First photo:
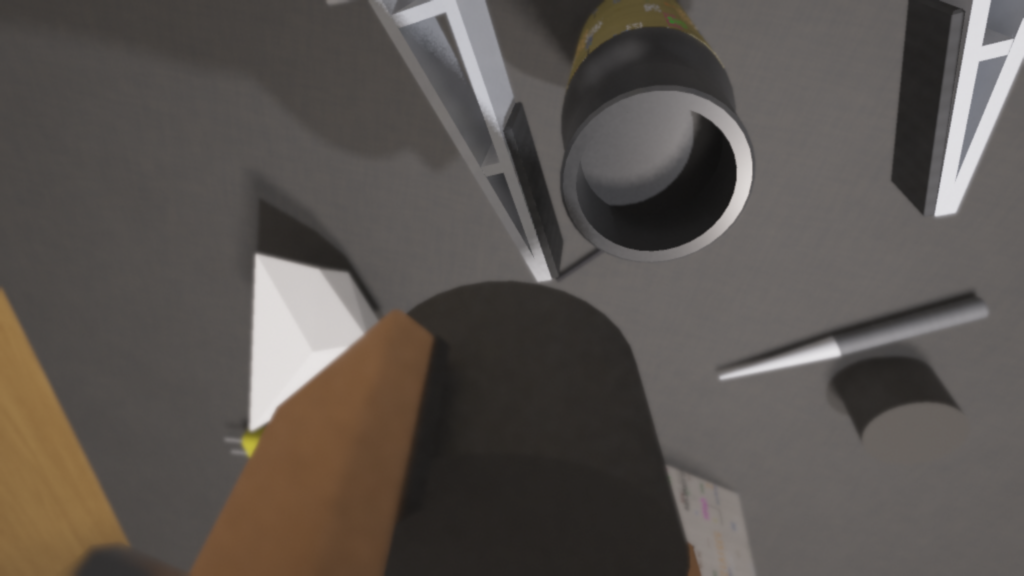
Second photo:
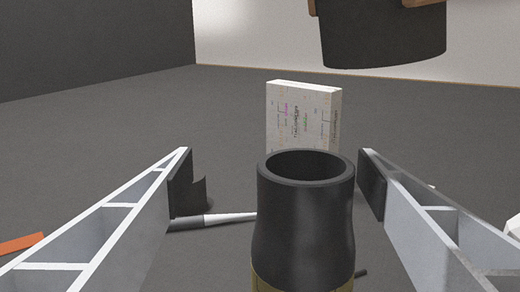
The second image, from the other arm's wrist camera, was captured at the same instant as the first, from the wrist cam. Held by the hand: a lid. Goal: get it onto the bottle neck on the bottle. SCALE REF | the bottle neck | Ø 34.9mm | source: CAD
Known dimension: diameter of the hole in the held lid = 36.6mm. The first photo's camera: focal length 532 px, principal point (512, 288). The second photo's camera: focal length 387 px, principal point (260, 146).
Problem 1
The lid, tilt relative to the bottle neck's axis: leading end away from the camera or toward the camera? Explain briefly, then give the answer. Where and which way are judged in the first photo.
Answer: If it were straight, the lid would be seen about 47° from end-on
It's seen about 44° from end-on
Its tail end leans 47 - 44 = 3° toward the camera, so its leading end points away from the camera
=> Away

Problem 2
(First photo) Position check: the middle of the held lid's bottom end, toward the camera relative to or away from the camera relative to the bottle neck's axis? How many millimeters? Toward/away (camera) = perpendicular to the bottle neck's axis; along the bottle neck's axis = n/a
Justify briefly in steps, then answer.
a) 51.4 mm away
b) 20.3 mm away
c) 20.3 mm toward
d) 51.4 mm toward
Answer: The first photo: leading end at (505, 390), bottle neck at (654, 184)
The second photo: leading end at (381, 57), bottle neck at (305, 164)
Let g be the gap along the axis, d the offset away from the first photo's camera, and s the offset to the right in the first photo
s ≈ -22.2 mm
In the first photo it looks 27.1 mm out along the axis: 0.41 g + 0.88 d + 0.24 s = 27.1
In the second photo it looks 38.9 mm out along the axis: 0.92 g + 0.38 d + 0.07 s = 38.9
Solving: g = 35.6 mm, d = 20.3 mm
=> b

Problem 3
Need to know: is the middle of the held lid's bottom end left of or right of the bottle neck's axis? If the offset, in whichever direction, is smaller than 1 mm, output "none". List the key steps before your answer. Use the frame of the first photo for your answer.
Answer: Leading end at (505, 390), bottle neck at (654, 184)
Gap along the axis ≈ 35.5 mm
Pushed straight on, it lands at (533, 268)
Its miss has a component of 113.6 px left
Scale that way ≈ 5.12 px/mm
Offset = 113.6 / 5.12 = 22.2 mm
=> Left

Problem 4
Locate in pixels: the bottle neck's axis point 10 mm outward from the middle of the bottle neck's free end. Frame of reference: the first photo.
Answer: (657, 209)

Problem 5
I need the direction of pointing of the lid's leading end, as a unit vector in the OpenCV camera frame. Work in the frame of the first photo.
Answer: [0.01, -0.54, 0.84]

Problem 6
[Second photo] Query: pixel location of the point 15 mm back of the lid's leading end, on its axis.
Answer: (379, 13)

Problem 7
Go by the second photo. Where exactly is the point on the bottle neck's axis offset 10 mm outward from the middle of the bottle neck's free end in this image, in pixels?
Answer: (306, 137)

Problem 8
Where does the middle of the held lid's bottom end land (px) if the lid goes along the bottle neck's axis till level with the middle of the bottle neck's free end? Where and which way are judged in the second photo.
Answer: (372, 151)

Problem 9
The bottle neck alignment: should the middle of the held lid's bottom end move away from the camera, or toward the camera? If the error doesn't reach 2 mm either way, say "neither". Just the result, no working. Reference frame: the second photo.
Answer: Toward
